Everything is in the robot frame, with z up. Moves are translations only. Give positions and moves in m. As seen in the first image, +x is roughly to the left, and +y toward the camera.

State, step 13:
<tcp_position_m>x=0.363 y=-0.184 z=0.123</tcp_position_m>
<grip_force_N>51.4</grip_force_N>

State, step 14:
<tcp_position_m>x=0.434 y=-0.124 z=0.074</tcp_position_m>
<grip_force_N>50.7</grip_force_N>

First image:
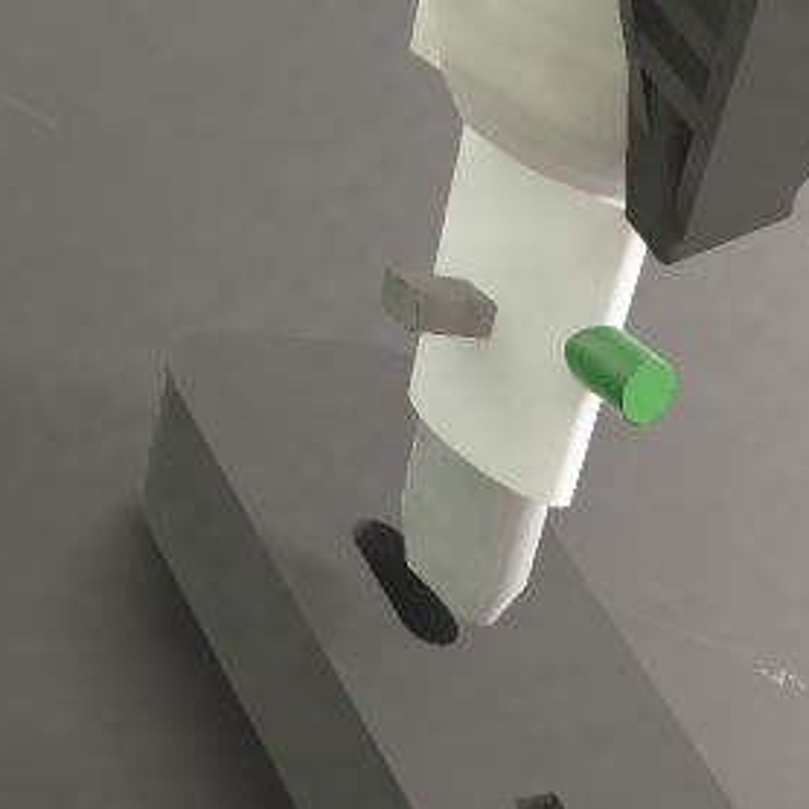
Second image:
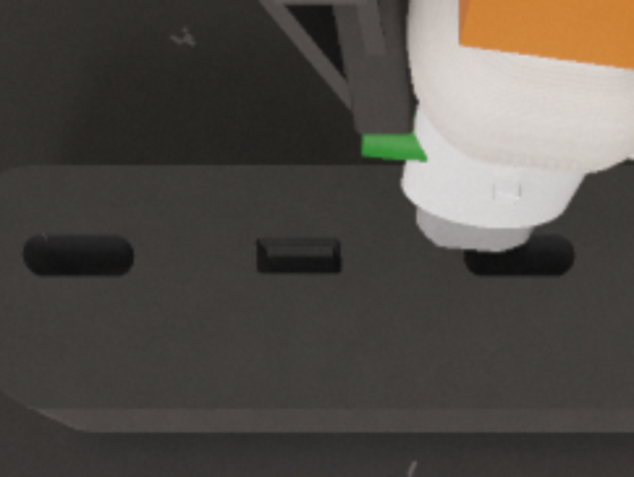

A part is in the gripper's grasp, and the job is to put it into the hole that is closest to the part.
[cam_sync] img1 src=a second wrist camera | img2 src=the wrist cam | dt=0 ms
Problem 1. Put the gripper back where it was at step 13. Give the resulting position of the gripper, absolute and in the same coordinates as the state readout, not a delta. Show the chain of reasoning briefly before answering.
Now at x=0.434 y=-0.124 z=0.074
Move by x=-0.071 y=-0.060 z=0.049
x: 0.434 - 0.071 = 0.363
y: -0.124 - 0.060 = -0.184
z: 0.074 + 0.049 = 0.123
Answer: x=0.363 y=-0.184 z=0.123
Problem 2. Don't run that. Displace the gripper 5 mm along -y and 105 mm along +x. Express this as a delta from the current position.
x=0.105 y=-0.005 z=0.000
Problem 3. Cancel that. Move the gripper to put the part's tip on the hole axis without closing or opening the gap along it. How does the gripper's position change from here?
x=0.004 y=-0.006 z=0.000
